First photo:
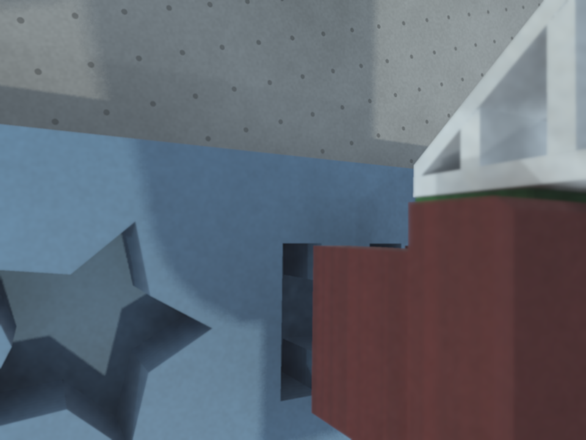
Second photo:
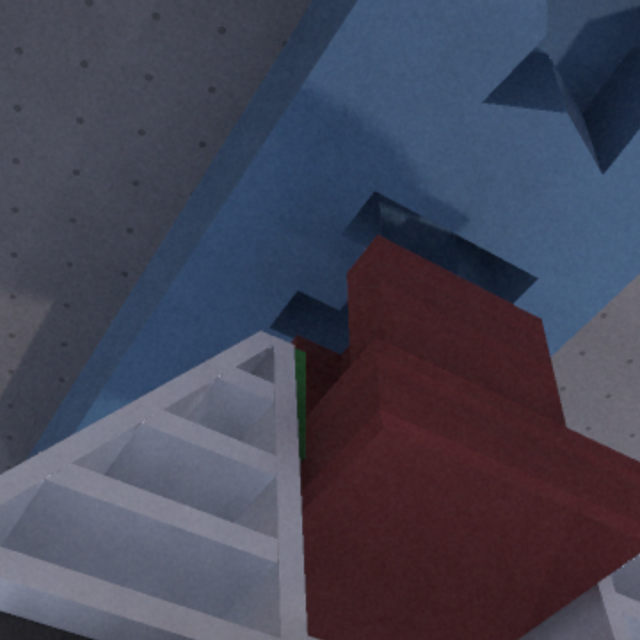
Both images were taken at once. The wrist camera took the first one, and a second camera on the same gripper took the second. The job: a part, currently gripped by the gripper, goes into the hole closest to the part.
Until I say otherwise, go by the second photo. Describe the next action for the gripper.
It's lined up and straight, so push it straight in.
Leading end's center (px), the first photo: [377, 321]
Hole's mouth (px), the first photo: [345, 316]
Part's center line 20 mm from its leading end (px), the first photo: [477, 349]
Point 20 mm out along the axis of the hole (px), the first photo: [426, 338]
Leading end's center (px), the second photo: [403, 343]
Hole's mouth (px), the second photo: [400, 303]
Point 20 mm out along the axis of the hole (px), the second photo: [410, 407]
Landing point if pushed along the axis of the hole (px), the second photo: [399, 301]
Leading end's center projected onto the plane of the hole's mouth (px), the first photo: [347, 313]
